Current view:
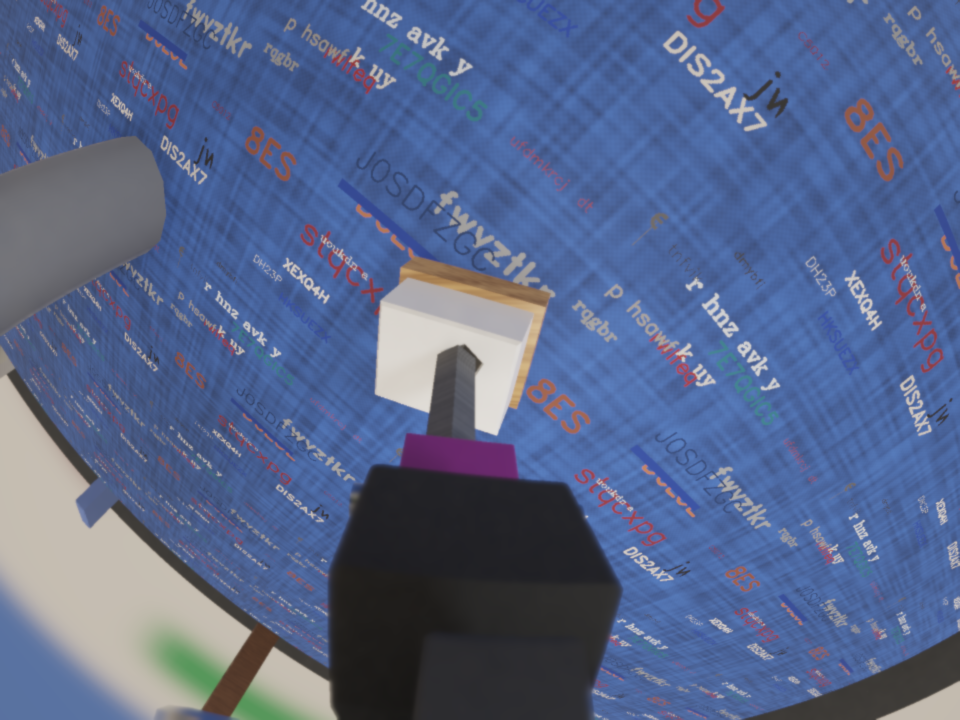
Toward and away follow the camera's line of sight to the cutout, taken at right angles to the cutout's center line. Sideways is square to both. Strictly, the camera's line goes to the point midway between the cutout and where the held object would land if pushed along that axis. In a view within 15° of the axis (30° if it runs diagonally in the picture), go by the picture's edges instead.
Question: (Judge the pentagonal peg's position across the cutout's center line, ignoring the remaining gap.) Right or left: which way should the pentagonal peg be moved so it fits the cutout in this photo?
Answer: right

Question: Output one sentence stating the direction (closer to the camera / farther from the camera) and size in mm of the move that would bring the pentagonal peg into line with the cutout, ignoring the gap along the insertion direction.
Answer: Move it 0.7 mm farther from the camera.

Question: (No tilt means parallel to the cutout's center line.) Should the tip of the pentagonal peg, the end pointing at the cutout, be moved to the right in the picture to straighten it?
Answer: Yes

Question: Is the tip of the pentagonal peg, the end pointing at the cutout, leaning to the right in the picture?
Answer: No

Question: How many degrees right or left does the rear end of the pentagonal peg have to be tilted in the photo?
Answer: 15° left.
